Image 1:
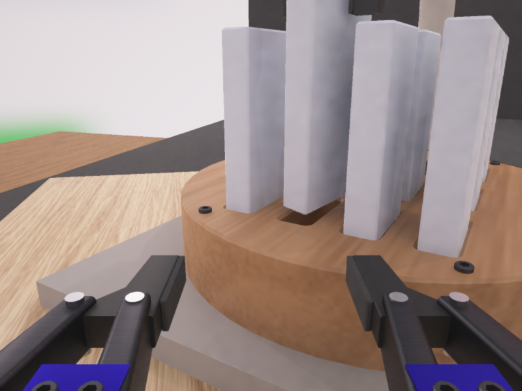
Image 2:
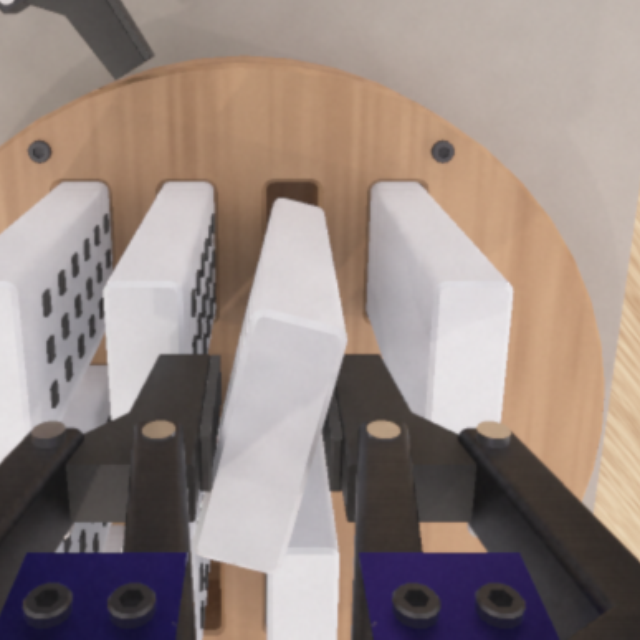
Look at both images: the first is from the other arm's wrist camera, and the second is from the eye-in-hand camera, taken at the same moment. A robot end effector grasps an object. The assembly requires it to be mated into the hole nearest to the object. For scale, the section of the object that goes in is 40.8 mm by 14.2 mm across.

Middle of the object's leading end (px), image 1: (321, 198)
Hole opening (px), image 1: (312, 208)
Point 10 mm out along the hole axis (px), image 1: (313, 188)
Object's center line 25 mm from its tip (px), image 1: (324, 148)
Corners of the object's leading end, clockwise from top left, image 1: (284, 206), (334, 184), (355, 190), (305, 215)
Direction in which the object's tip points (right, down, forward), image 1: [0.00, 0.92, 0.39]
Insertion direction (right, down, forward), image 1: [0.00, 0.95, 0.30]
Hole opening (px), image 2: (291, 254)
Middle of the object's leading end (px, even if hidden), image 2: (282, 271)
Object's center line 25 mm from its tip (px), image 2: (280, 296)
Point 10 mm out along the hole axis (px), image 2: (293, 265)
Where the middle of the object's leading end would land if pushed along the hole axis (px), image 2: (282, 266)
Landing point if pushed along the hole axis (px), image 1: (320, 207)

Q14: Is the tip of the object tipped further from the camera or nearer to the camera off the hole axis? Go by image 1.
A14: Further

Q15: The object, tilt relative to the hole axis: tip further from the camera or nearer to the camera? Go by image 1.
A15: Further

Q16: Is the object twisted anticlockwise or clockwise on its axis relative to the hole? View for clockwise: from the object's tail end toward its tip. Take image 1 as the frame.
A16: Clockwise

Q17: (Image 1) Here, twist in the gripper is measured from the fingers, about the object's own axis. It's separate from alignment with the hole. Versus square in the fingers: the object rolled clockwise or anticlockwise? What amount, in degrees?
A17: 14.1° clockwise

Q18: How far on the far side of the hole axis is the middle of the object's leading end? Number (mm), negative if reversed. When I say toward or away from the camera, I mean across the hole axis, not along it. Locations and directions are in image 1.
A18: 2.4

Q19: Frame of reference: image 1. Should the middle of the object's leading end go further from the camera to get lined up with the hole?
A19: No
